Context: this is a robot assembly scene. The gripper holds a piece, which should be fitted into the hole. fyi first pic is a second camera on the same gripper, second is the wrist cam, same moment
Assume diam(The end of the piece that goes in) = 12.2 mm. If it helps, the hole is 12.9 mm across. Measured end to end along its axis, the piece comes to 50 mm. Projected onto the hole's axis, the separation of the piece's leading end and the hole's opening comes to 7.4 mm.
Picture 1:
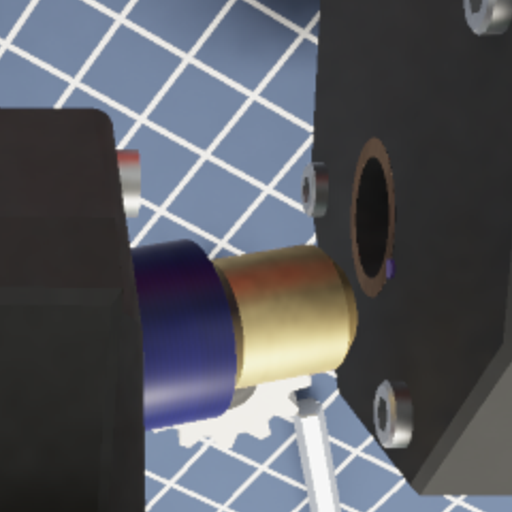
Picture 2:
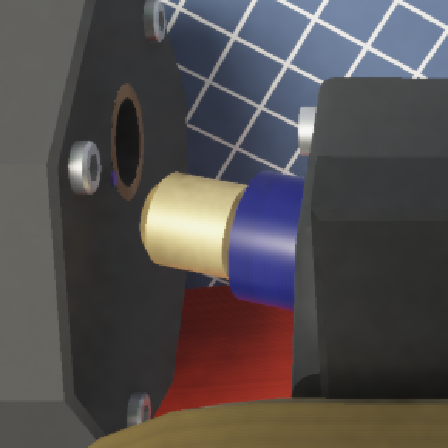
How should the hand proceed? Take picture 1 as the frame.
Swing the piece's back end 9.0° toward the top of the picture and 13.5° further from the camera, pivoting on its leading end. Move the piece 8.7 mm toward the top of the picture and 13.9 mm further from the camera. Then slide it straight in.
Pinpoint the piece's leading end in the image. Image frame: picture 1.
x=334, y=304
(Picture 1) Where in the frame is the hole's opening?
x=372, y=217
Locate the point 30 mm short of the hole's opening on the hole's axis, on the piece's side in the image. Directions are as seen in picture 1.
x=87, y=216
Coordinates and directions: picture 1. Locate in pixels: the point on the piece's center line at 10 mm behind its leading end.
x=237, y=321
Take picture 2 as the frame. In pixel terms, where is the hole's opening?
x=127, y=142
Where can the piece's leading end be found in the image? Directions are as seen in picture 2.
x=156, y=216
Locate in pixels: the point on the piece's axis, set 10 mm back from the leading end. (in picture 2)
x=226, y=229
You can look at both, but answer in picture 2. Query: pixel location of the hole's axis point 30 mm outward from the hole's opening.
x=336, y=143
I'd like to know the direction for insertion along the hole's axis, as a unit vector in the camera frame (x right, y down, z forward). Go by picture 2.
[-1.00, -0.01, 0.00]
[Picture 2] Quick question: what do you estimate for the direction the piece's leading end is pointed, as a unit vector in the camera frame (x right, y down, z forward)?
[-0.96, -0.17, 0.22]
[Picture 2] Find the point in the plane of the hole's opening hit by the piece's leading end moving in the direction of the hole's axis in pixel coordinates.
x=100, y=215
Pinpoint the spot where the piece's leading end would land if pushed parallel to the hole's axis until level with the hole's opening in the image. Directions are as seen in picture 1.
x=411, y=304
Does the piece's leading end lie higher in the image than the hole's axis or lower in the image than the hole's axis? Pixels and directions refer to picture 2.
lower
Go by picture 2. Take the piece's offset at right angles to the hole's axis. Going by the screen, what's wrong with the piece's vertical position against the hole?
It's low
